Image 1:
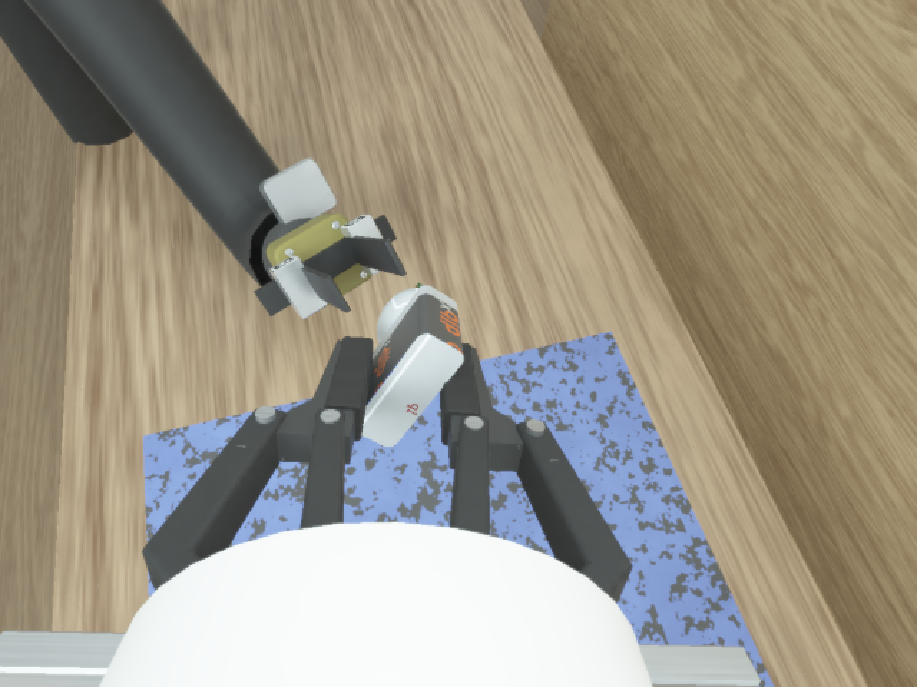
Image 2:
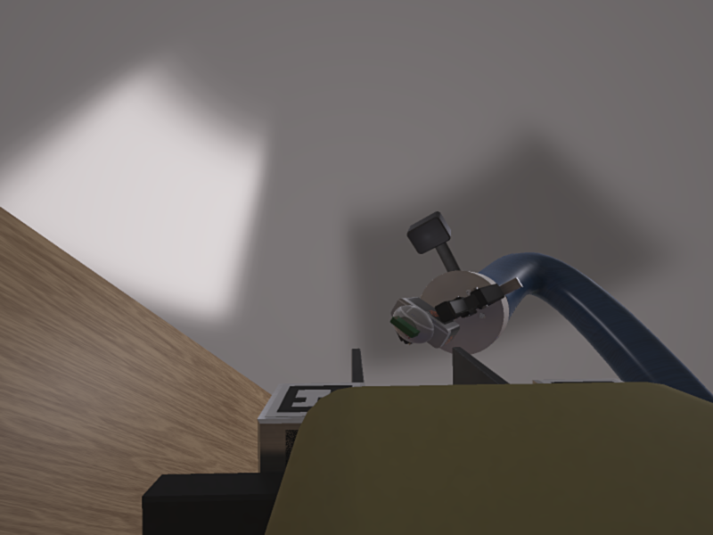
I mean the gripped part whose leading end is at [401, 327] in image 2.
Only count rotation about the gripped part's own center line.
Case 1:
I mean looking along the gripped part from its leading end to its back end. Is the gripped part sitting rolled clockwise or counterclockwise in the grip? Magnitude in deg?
29° counterclockwise
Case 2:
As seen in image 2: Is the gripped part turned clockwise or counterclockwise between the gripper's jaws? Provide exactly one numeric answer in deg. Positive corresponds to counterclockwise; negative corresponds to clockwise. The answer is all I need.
+29
